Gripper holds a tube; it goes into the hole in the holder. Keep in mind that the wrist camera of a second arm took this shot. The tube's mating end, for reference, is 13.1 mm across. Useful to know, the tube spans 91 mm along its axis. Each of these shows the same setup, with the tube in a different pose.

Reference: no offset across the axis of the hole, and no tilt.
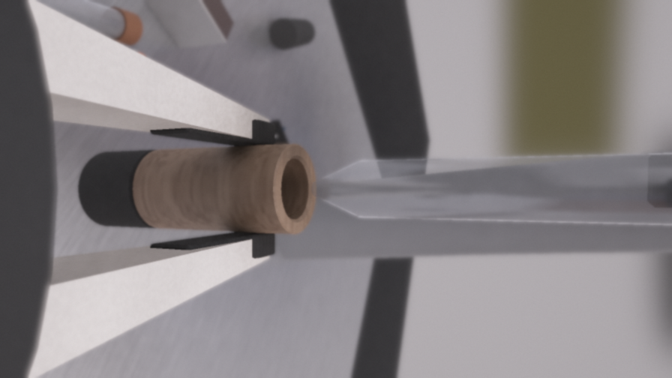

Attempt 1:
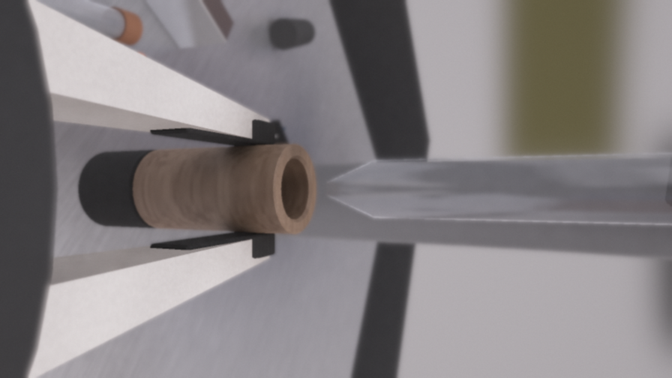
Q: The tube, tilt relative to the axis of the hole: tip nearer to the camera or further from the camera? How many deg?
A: 0°
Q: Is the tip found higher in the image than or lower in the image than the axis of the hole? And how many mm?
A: 0.0 mm
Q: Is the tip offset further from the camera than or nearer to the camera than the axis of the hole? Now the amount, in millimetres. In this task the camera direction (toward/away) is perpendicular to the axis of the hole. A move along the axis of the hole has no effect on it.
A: 0.0 mm
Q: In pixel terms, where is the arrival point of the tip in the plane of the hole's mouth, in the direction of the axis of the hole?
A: (297, 188)
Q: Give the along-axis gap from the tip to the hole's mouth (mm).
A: 8.0 mm
